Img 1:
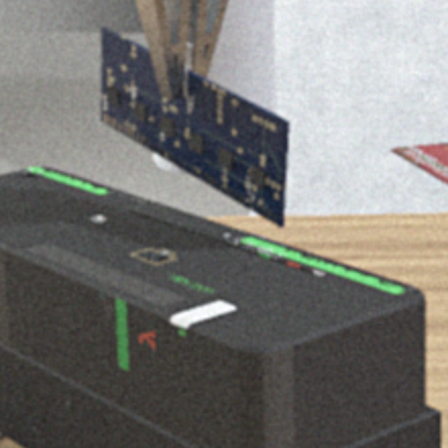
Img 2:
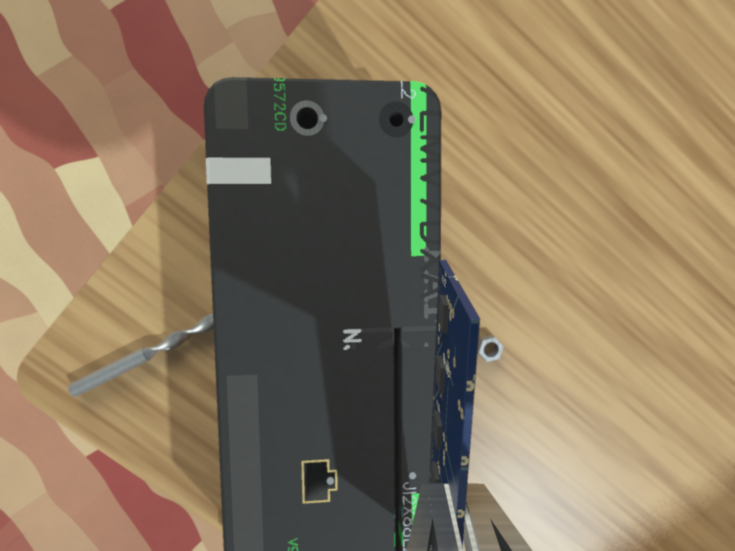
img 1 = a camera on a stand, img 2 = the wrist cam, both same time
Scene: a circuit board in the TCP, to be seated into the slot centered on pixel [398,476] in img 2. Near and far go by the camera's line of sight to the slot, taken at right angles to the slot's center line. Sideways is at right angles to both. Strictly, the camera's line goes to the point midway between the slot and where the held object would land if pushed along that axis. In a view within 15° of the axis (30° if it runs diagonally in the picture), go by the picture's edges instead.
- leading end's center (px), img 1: [186, 171]
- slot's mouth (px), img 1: [216, 239]
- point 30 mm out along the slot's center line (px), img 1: [213, 142]
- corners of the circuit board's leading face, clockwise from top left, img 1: [104, 124], [108, 123], [279, 224], [275, 226]
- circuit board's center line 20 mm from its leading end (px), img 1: [187, 113]
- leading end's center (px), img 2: [434, 424]
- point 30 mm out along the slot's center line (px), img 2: [418, 546]
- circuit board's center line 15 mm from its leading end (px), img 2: [443, 465]
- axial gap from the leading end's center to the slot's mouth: 15.6 mm
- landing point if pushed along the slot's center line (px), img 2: [422, 402]
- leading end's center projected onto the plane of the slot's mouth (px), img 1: [187, 218]
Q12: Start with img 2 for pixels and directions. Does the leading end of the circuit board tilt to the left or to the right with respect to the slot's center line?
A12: right
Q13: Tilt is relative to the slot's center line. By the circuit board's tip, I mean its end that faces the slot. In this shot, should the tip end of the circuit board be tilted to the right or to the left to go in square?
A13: It should be tilted to the left.
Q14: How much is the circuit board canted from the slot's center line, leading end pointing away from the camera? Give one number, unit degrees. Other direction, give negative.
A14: -9
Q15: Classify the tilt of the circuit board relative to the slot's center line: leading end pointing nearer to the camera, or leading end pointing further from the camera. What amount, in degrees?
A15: 9° nearer
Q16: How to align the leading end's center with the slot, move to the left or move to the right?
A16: left
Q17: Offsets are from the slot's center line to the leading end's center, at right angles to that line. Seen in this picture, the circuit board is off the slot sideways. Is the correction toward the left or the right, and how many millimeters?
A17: Toward the left, 14.4 mm
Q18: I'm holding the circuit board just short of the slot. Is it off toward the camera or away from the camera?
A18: It's off toward the camera.
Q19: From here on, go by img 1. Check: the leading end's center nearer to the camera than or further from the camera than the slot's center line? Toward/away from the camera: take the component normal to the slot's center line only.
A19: further
